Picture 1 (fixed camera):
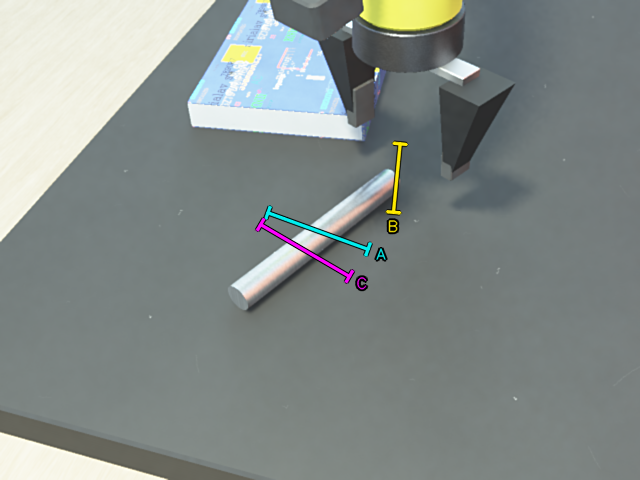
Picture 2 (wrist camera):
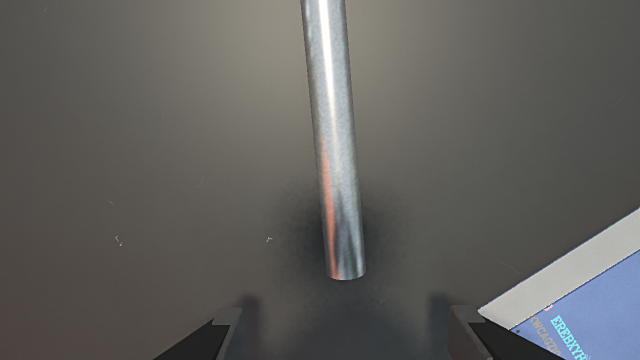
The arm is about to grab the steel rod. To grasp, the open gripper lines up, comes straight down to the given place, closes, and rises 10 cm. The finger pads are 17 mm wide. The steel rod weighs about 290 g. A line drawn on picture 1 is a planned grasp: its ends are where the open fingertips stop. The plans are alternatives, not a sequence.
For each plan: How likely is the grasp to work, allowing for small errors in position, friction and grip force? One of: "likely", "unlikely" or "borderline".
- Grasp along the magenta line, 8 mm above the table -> likely
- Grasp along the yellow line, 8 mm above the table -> unlikely
